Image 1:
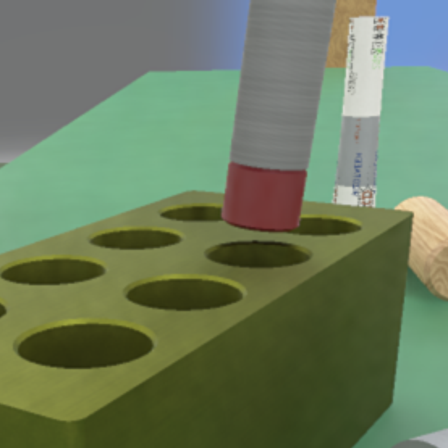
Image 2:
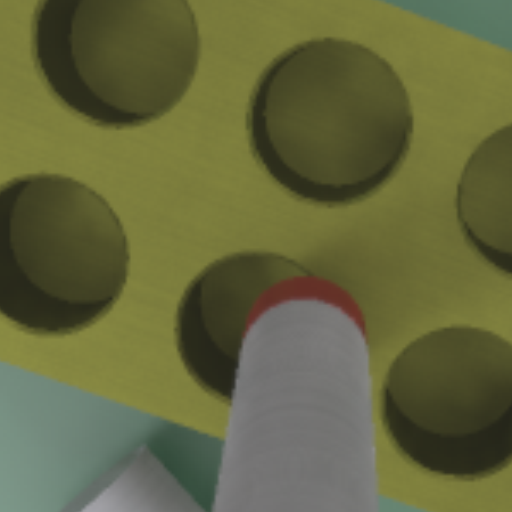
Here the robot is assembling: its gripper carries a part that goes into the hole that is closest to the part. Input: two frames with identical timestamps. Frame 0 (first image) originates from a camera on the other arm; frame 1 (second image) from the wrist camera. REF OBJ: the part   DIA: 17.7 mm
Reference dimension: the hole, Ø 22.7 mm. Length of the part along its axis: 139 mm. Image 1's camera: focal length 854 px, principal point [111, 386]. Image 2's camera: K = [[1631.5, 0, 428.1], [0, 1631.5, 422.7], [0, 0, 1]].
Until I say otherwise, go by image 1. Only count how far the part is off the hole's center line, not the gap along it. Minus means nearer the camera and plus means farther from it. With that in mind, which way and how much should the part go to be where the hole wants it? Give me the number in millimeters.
-7.8 mm
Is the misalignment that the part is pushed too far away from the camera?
Yes
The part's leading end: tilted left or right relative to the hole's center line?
left
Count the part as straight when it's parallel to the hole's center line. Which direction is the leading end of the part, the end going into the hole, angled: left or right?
left
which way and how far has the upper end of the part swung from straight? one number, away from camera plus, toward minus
+2°
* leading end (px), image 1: [259, 224]
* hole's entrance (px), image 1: [257, 253]
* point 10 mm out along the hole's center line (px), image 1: [259, 209]
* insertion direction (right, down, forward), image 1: [0.03, 0.92, 0.40]
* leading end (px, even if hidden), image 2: [306, 333]
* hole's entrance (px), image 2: [256, 331]
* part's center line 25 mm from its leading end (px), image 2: [303, 386]
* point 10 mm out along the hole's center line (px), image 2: [250, 343]
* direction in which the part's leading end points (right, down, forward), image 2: [-0.06, -0.33, 0.94]
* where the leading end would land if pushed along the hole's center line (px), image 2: [307, 327]
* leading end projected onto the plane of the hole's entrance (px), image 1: [258, 245]
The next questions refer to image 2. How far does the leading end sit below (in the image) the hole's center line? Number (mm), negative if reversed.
-0.6
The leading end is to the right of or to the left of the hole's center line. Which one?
right
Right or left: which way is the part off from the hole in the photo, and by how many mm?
Right, 7.8 mm
